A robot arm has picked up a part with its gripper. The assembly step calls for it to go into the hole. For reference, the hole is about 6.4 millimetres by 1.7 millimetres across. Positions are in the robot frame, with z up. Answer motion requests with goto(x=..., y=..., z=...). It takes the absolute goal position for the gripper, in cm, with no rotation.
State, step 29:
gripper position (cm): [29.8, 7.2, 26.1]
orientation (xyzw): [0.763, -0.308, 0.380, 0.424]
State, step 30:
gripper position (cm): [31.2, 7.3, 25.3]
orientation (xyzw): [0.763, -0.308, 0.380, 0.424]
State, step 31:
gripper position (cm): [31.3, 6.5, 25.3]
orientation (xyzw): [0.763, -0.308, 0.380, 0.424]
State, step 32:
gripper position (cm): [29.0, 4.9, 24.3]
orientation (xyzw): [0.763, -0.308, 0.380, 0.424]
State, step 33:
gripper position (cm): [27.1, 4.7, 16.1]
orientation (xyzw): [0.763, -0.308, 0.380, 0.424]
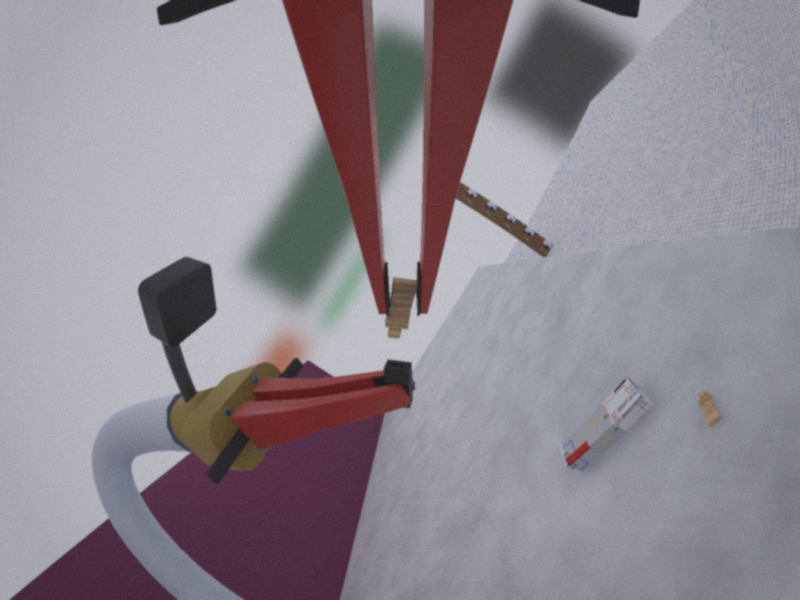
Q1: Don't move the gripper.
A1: goto(x=27.1, y=4.7, z=16.1)
